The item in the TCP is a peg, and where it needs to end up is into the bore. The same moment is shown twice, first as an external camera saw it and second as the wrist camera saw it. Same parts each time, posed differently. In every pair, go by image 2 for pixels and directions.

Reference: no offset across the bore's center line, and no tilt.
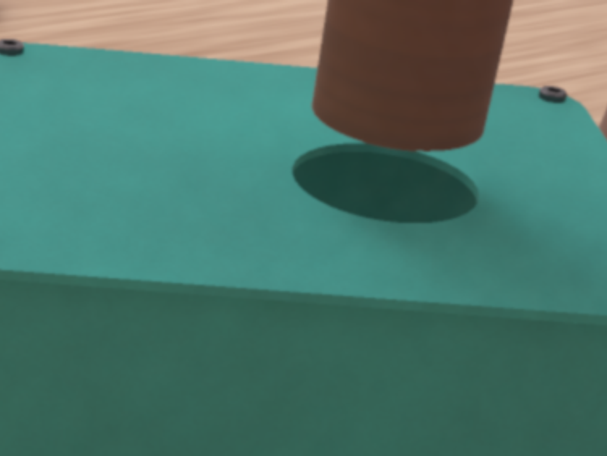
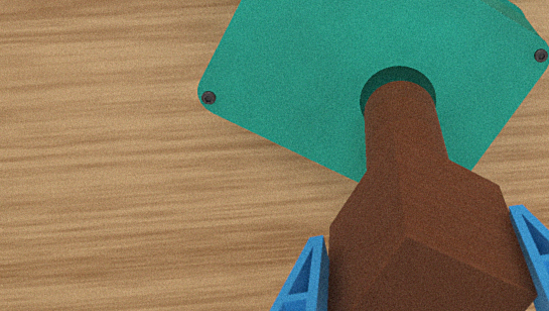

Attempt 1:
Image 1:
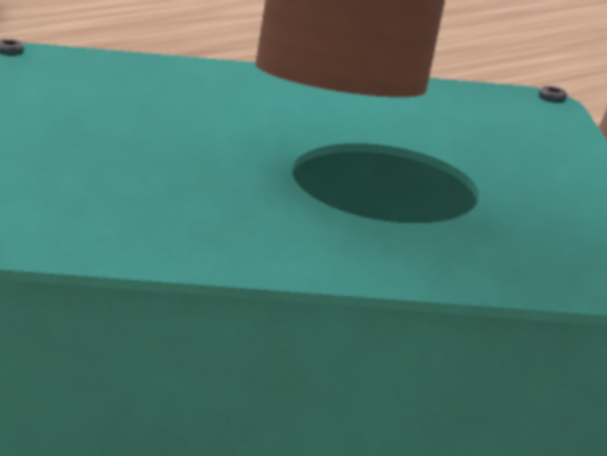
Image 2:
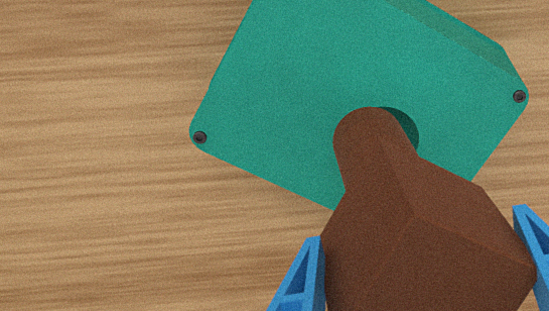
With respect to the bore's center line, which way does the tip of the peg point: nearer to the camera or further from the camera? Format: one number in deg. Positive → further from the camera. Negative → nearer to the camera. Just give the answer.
6.9

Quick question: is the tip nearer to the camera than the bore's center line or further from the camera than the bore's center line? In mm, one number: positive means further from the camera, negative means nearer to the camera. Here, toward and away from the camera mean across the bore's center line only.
-8.1

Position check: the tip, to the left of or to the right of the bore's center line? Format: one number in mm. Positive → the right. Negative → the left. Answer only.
-5.5

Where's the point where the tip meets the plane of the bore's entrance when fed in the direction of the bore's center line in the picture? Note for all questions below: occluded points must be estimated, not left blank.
(367, 123)

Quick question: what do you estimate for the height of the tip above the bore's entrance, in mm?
14.7 mm
